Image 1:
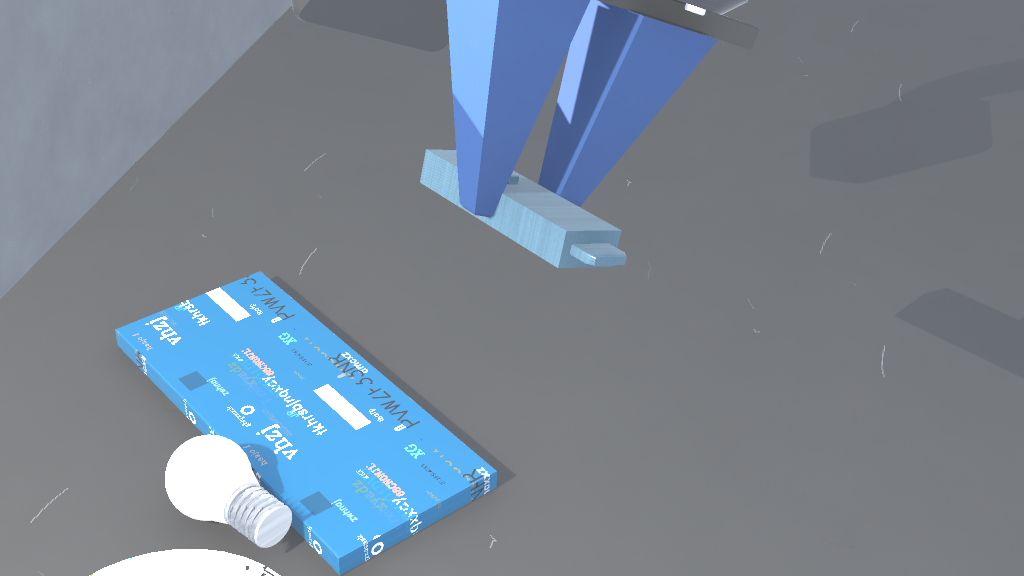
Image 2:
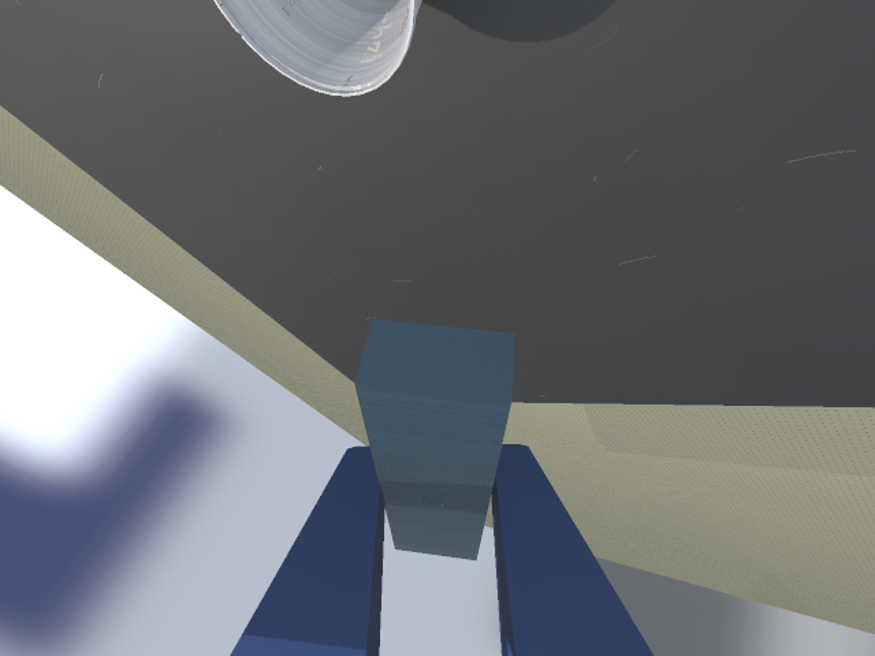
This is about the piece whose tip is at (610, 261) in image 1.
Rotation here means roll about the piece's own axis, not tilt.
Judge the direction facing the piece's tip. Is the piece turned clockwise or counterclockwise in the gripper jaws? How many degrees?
8.1 deg counterclockwise
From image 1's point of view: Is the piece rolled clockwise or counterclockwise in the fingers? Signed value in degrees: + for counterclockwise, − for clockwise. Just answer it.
8.1
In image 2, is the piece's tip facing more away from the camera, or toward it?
Away
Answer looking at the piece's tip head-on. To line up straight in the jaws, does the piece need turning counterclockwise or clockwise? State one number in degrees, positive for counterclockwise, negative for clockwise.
-8.1
